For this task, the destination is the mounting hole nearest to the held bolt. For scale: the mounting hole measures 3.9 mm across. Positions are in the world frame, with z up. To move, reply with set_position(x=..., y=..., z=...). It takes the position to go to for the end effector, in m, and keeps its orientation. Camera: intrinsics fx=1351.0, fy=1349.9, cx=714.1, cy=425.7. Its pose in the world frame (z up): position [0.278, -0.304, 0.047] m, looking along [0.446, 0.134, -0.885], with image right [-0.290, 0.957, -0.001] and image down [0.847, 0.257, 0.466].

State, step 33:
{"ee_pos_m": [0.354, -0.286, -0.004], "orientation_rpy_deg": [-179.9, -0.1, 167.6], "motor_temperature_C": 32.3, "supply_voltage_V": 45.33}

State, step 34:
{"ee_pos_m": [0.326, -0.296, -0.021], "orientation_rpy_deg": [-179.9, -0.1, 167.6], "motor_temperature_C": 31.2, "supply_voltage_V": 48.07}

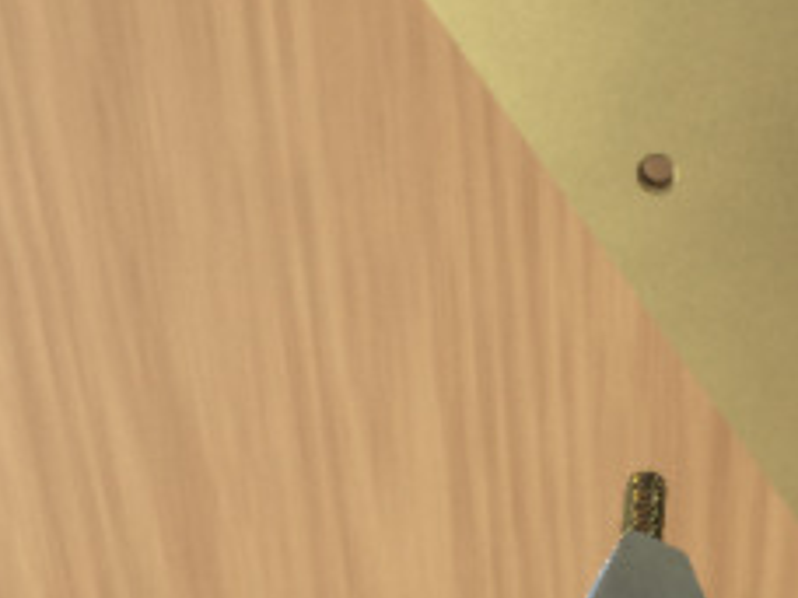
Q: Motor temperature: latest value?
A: 31.2 C
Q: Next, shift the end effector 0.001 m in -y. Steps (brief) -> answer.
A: Now at [0.326, -0.296, -0.021]
Move by [0.000, -0.001, 0.000]
x: 0.326 + 0.000 = 0.326
y: -0.296 - 0.001 = -0.297
z: -0.021 + 0.000 = -0.021
Answer: set_position(x=0.326, y=-0.297, z=-0.021)
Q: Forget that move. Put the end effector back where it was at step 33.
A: set_position(x=0.354, y=-0.286, z=-0.004)
